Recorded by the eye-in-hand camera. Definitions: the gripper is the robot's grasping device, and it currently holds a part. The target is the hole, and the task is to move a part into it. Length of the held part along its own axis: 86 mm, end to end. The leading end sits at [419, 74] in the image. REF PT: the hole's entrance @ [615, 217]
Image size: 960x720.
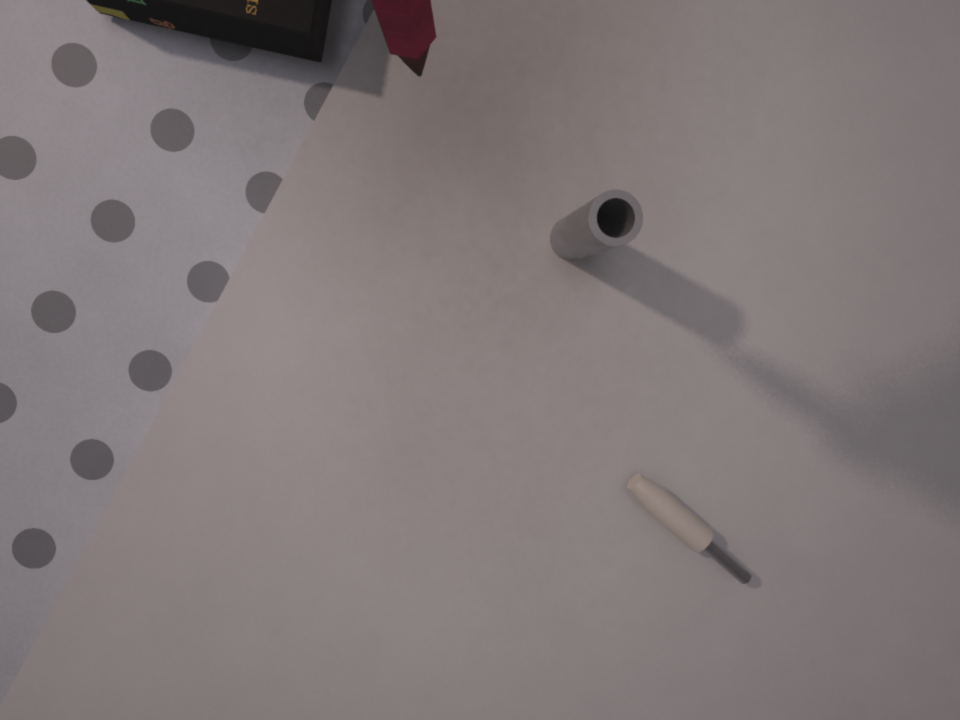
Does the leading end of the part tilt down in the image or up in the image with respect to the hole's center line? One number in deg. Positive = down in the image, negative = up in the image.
0
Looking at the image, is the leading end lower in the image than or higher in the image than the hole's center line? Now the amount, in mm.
16.1 mm higher
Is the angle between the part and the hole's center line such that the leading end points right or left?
right
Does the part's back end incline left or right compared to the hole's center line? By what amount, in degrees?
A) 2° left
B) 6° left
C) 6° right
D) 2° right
B
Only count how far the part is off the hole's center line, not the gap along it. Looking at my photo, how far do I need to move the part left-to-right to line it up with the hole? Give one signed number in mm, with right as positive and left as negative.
+41.8 mm
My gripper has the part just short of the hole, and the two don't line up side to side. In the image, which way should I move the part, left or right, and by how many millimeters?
Right, 41.8 mm
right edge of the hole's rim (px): [634, 218]
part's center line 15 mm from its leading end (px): [408, 33]
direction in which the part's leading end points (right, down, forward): [0.00, -0.08, 1.00]
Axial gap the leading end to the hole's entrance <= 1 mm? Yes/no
no
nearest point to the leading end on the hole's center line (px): [682, 186]
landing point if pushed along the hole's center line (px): [417, 135]
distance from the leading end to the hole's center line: 44.8 mm
